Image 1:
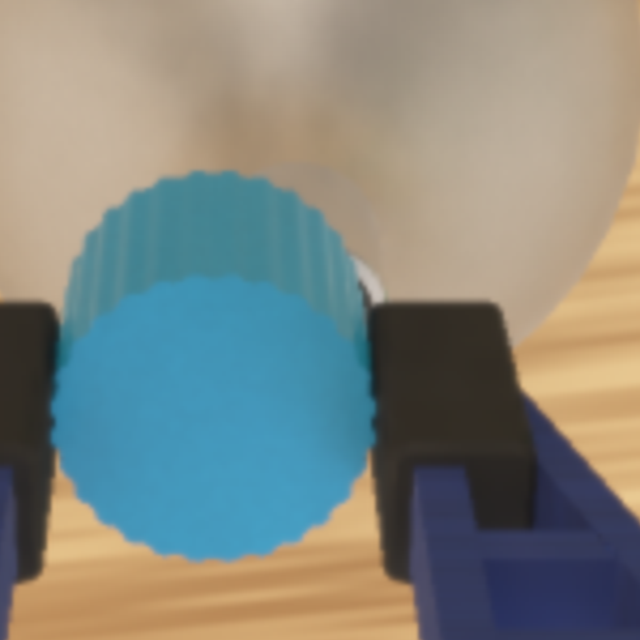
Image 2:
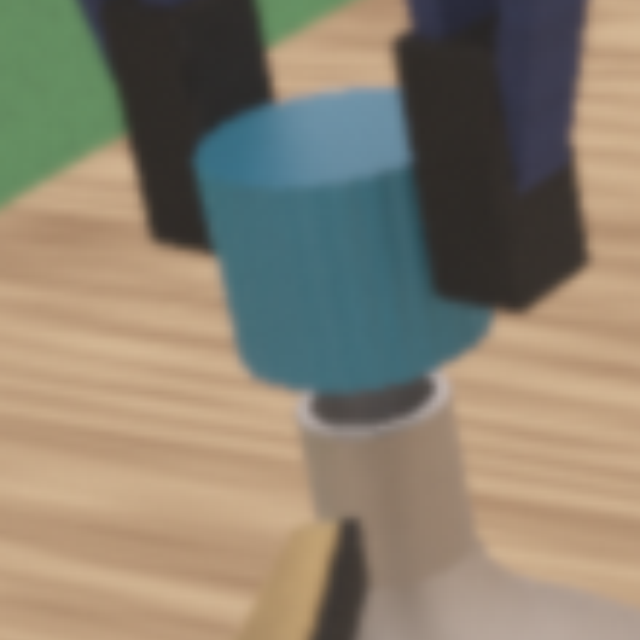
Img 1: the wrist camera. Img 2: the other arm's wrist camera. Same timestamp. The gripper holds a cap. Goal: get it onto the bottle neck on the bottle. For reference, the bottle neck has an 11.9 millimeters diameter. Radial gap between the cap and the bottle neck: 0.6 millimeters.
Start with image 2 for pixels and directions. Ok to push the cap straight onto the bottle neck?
No. Shift the cap 0.5 mm to the left and 7.8 mm away from the viewer. Then slide it straight on.
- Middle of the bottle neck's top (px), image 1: [301, 320]
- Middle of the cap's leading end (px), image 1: [213, 307]
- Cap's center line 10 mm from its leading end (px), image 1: [213, 381]
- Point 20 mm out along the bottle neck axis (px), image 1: [312, 468]
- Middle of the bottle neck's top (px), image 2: [372, 397]
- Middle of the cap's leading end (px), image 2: [367, 332]
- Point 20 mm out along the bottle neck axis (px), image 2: [326, 152]
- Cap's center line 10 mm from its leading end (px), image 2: [343, 203]
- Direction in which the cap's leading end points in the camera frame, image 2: [0.09, 0.90, 0.43]
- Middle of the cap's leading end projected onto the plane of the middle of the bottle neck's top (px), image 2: [388, 442]
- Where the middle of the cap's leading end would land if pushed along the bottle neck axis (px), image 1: [213, 248]
